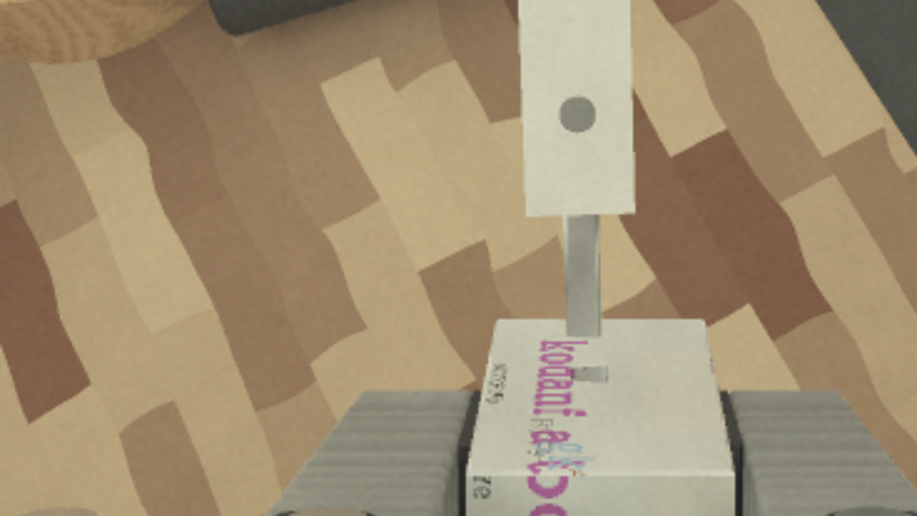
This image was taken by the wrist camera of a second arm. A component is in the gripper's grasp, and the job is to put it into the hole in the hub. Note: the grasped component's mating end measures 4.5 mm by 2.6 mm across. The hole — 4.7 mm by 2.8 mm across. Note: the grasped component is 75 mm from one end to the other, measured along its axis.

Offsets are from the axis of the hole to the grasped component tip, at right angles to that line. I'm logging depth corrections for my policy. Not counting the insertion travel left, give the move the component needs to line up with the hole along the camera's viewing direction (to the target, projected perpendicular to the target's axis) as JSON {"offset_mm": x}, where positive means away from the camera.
{"offset_mm": 10.6}

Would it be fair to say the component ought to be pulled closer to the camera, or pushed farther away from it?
pushed

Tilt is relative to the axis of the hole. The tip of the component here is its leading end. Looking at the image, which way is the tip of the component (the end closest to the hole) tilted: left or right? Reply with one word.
right

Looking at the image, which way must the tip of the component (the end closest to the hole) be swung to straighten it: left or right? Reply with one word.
left
